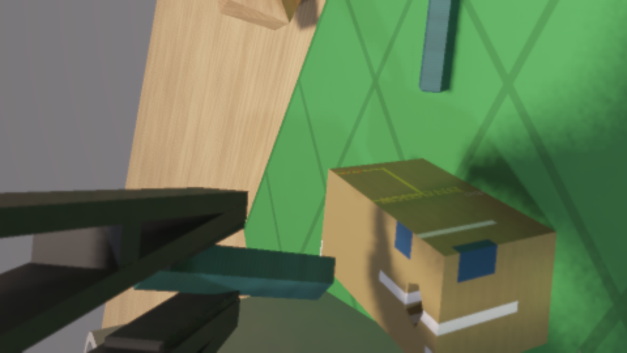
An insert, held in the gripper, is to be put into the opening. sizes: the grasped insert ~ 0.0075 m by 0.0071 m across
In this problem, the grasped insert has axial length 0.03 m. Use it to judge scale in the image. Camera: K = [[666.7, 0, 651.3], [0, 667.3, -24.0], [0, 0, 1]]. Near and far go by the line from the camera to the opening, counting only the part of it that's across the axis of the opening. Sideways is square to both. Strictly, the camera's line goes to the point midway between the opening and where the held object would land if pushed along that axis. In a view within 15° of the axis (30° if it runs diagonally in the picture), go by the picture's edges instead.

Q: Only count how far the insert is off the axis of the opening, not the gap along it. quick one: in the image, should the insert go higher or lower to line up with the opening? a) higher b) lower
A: b
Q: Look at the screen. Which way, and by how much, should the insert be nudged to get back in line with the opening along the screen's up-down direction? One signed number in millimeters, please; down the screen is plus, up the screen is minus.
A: +8.0 mm
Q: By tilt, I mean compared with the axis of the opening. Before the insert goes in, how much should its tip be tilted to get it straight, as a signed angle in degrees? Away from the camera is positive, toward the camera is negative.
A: -14°
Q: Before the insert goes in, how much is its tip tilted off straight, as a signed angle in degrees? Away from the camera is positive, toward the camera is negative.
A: +14°
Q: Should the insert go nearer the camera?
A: Yes
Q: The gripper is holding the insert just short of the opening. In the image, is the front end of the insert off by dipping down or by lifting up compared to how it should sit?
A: down
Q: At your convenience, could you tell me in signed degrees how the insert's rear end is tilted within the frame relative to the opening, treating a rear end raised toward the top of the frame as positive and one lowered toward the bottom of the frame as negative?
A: +15°
